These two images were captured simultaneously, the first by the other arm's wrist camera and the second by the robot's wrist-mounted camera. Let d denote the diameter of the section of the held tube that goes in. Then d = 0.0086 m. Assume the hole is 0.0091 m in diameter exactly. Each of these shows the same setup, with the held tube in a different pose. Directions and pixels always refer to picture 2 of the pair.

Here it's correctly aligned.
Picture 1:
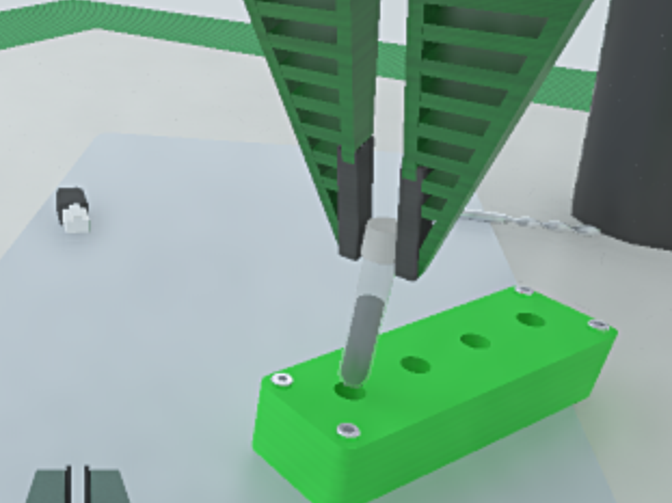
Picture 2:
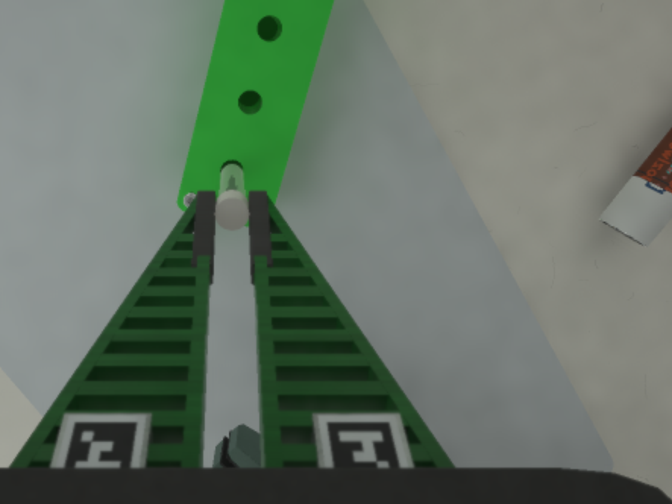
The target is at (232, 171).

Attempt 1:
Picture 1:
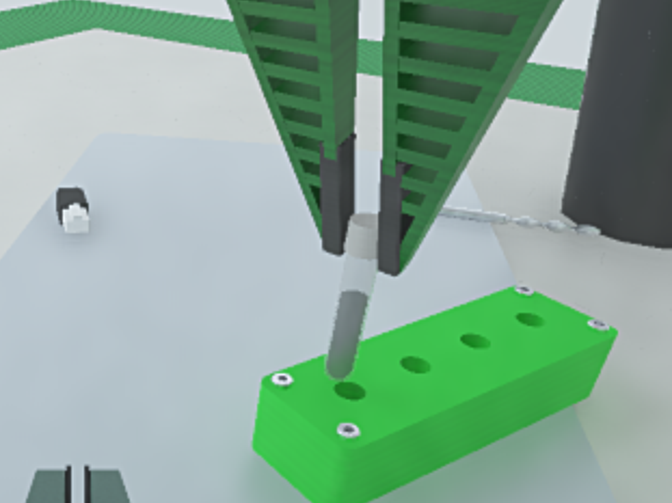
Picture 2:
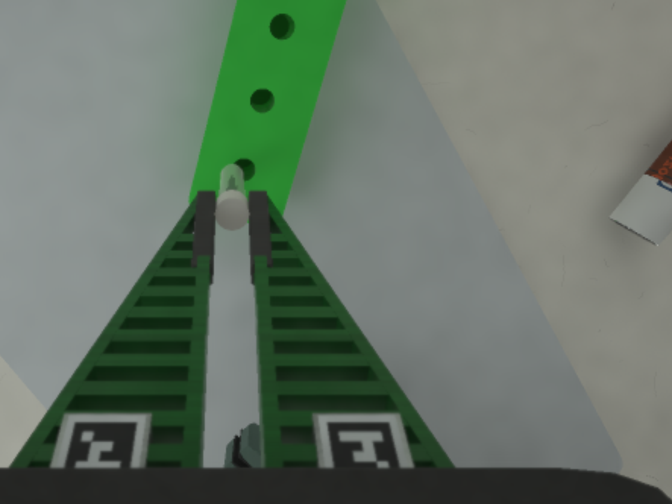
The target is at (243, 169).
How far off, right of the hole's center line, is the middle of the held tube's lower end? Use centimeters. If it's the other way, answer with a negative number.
-0.5
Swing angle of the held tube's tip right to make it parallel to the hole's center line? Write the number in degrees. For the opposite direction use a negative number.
0.0
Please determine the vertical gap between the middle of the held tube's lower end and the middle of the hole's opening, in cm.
0.2

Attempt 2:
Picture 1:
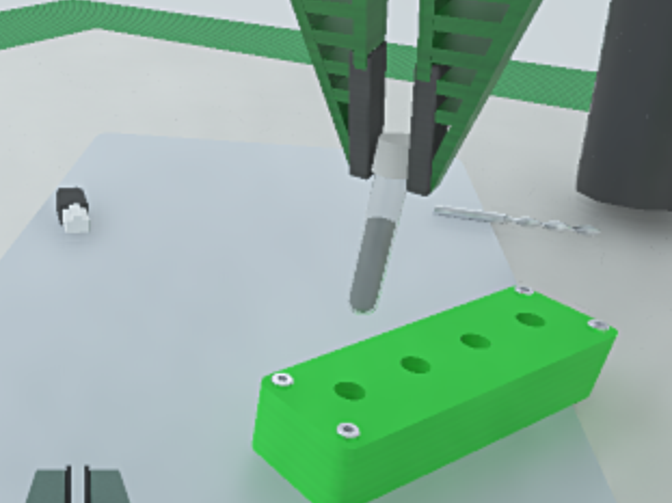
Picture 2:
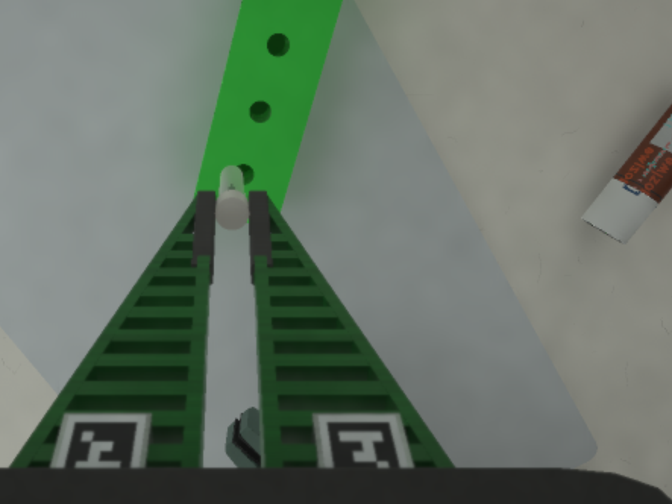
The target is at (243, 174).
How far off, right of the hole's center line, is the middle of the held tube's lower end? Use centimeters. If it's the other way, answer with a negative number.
-0.5
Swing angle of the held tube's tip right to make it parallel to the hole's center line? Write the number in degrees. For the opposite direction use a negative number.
0.2
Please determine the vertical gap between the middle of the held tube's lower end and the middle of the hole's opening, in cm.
2.2

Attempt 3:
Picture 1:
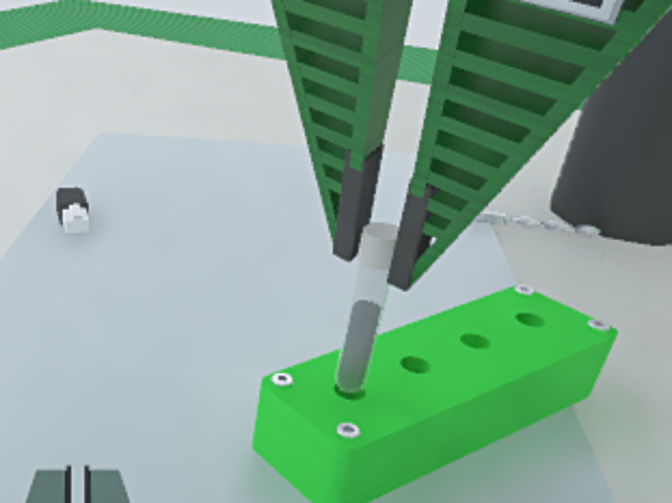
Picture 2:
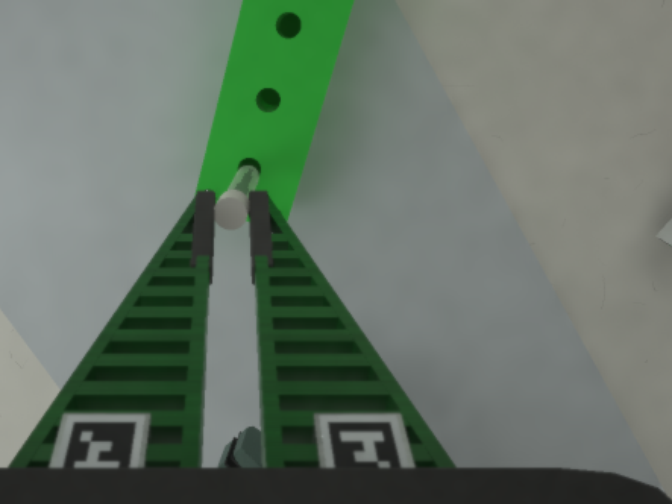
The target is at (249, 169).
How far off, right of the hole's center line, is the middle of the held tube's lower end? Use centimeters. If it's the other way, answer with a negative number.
0.0
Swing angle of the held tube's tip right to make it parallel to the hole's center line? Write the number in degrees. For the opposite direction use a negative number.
0.0
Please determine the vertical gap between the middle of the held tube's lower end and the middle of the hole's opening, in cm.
0.1

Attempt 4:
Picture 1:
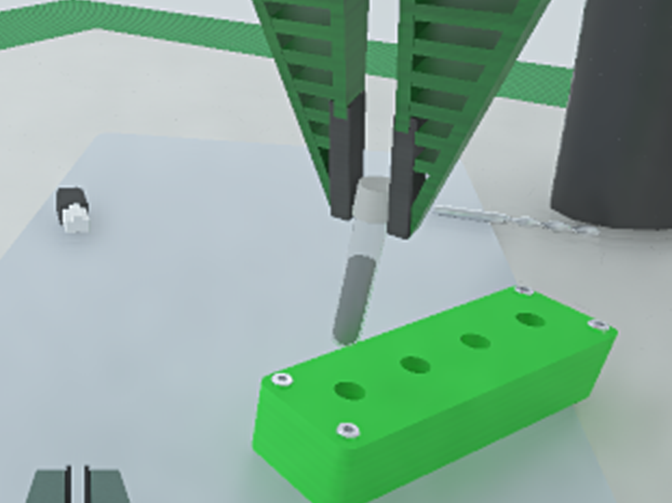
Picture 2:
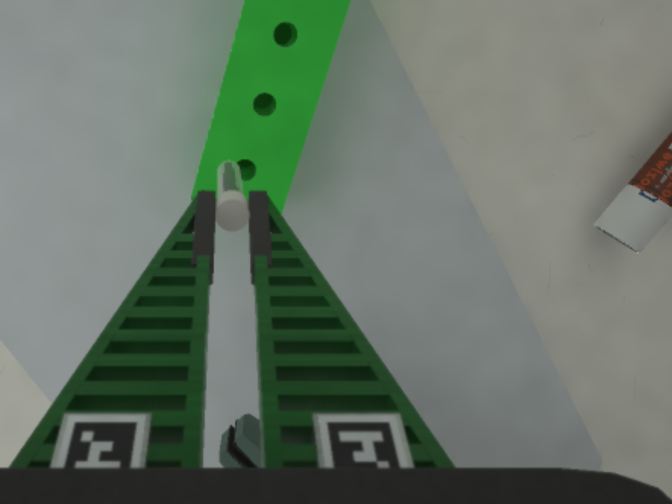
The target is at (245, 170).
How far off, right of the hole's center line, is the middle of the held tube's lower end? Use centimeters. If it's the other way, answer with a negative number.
-0.7
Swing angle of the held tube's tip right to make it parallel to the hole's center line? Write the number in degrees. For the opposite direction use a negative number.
1.6
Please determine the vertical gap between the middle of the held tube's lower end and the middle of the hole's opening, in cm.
1.2

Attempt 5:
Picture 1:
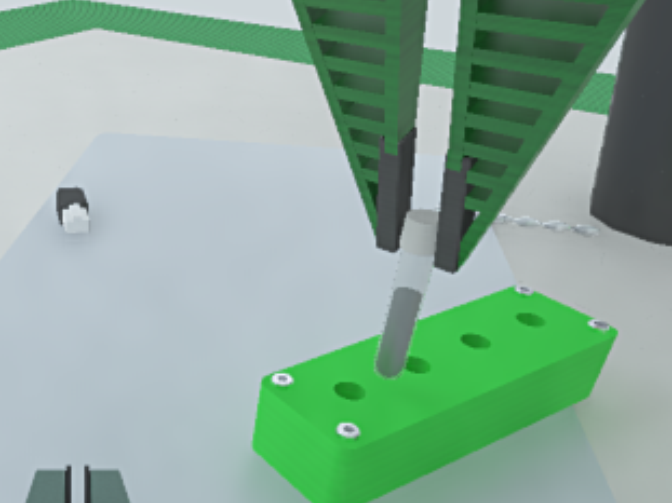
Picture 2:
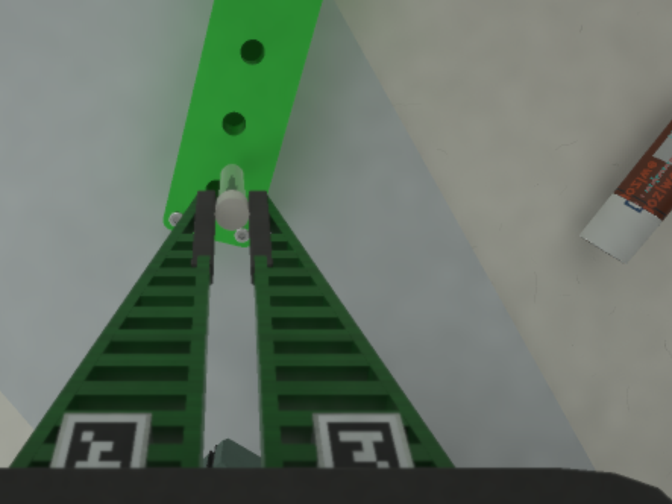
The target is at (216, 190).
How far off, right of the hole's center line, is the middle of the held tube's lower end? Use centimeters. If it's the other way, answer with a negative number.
0.6
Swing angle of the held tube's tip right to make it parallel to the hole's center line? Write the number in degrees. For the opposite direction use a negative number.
0.0
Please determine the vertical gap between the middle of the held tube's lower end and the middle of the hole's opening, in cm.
0.4
